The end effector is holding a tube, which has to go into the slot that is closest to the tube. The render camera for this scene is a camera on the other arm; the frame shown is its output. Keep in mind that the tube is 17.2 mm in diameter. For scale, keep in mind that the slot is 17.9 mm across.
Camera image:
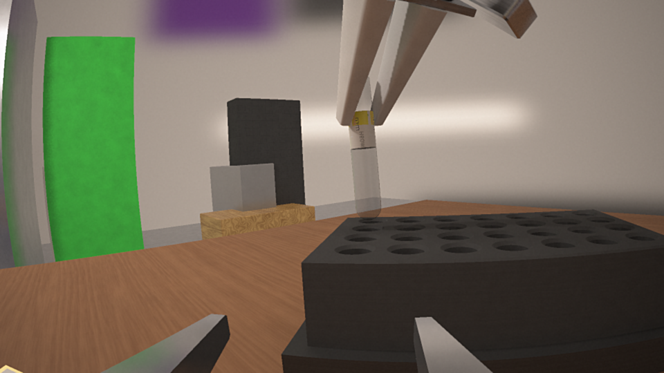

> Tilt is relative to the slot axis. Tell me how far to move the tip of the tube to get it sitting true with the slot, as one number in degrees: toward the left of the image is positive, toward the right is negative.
2.4°
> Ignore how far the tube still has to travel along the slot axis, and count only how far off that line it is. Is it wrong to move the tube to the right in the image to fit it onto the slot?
Yes
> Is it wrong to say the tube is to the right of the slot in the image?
No
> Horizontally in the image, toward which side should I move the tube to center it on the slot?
The left.
